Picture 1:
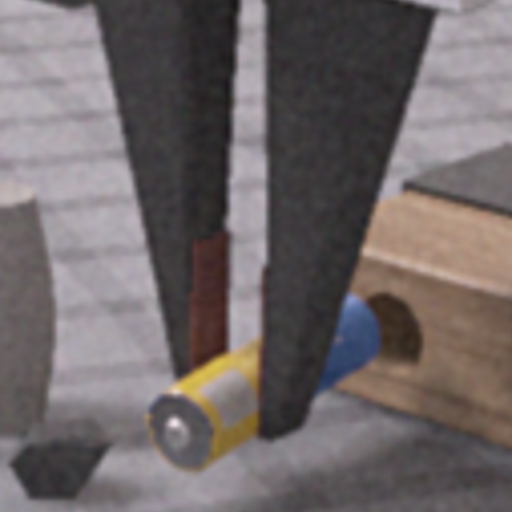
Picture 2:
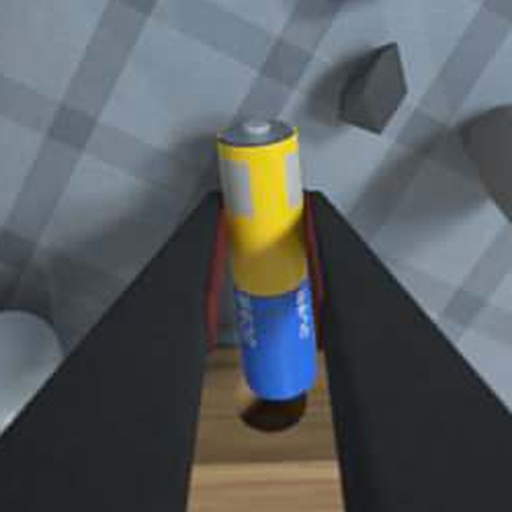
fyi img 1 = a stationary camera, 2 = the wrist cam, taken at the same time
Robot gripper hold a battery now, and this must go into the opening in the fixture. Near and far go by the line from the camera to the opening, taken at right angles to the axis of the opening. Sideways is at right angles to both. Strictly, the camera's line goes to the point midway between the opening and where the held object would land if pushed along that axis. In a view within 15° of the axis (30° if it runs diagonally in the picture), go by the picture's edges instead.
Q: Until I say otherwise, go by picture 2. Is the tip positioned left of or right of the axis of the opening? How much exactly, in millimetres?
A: Right, 1.9 mm
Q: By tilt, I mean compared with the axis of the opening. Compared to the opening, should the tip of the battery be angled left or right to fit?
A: Left.
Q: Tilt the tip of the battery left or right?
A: Left
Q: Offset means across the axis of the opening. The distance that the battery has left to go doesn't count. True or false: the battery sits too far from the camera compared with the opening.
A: False
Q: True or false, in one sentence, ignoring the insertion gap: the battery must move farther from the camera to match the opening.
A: True, it must move farther from the camera.
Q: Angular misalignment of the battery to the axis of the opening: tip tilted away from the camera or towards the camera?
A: Towards
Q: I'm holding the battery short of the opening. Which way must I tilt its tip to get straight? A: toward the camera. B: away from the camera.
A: B
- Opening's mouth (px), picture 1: [390, 333]
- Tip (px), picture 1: [348, 329]
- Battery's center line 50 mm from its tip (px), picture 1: [180, 433]
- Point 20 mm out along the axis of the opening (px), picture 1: [319, 362]
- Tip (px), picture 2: [280, 371]
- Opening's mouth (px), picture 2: [270, 398]
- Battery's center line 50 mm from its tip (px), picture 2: [256, 130]
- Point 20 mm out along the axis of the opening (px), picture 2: [270, 317]
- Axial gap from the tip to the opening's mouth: 10.0 mm
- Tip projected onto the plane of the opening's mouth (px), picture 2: [279, 411]
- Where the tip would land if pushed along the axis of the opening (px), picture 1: [382, 315]
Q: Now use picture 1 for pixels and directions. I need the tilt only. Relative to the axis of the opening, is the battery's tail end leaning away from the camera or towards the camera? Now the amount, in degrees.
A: Towards, 2°
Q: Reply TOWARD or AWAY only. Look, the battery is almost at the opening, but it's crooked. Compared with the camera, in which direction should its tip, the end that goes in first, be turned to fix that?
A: TOWARD
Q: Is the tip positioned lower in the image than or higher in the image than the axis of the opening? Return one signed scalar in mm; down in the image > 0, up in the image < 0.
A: -3.5
